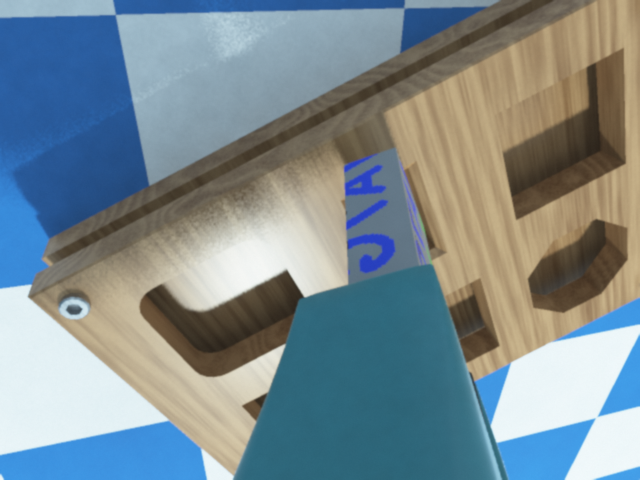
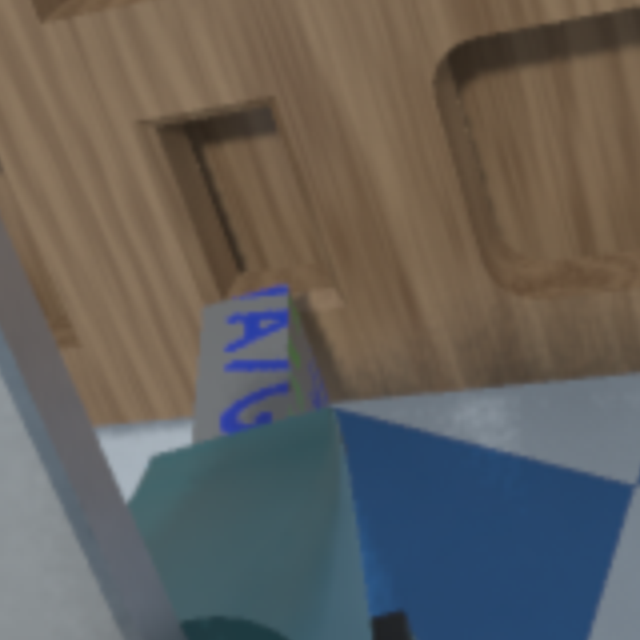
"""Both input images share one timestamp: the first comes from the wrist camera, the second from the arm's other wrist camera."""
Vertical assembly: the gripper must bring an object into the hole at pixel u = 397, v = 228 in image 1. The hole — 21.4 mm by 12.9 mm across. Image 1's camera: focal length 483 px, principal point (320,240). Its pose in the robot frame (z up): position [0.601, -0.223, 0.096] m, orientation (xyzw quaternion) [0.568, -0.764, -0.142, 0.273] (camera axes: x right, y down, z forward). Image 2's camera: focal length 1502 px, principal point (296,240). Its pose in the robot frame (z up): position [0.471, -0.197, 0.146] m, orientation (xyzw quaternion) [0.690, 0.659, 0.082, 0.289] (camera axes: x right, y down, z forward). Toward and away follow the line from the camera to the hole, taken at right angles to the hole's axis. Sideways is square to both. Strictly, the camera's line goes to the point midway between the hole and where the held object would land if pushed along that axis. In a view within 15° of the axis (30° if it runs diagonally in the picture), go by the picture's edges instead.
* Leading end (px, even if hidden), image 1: (385,194)
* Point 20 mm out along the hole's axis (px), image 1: (443,288)
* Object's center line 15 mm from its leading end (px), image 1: (393,252)
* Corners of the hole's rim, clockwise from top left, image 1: (350,203), (411,171), (439,250), (385,278)
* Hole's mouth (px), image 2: (240,215)
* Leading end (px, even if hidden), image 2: (271,362)
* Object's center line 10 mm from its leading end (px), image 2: (271,415)
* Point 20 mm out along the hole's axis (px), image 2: (175,323)
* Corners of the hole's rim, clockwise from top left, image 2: (149,133), (265,112), (329,295), (218,310)
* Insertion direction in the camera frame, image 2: [0.27, -0.51, 0.82]
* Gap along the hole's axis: 7 mm
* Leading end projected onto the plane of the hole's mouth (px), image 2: (290,325)
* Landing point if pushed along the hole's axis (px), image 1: (371,177)
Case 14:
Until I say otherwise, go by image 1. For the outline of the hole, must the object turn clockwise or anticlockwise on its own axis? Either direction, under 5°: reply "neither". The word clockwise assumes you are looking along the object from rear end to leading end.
neither
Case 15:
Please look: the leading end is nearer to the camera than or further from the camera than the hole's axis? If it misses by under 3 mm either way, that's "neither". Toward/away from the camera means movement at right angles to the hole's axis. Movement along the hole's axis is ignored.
Nearer
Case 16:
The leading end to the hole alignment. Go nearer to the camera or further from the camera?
Further
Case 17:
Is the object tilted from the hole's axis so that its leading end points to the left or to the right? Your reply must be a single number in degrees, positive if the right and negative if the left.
17
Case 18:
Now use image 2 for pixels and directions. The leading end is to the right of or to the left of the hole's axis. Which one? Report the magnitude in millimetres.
Right, 10 mm
